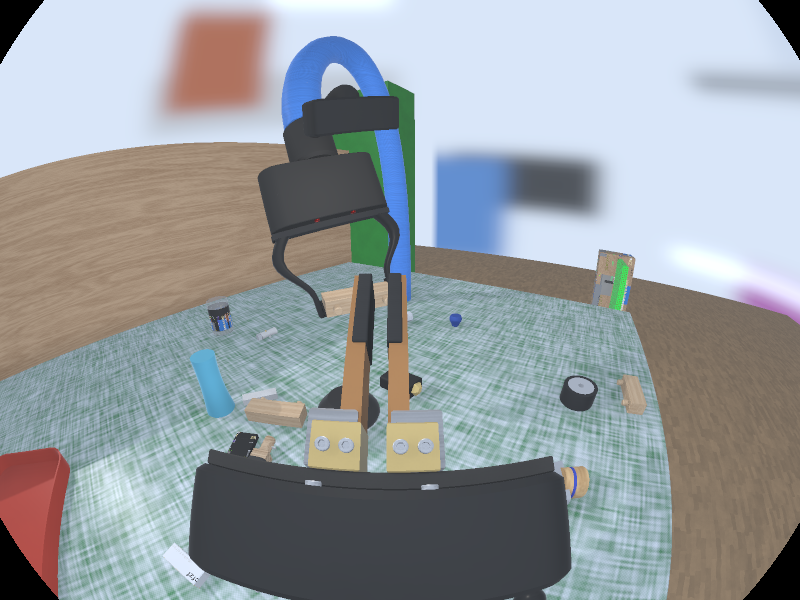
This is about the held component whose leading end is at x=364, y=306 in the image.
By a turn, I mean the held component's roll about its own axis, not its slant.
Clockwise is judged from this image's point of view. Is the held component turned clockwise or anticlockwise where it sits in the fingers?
Clockwise
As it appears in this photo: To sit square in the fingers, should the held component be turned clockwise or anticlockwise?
Anticlockwise
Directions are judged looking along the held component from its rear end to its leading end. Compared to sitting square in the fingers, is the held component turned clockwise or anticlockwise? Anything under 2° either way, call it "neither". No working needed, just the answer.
Anticlockwise
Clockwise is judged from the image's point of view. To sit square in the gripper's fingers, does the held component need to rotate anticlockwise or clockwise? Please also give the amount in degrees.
Anticlockwise, 5°
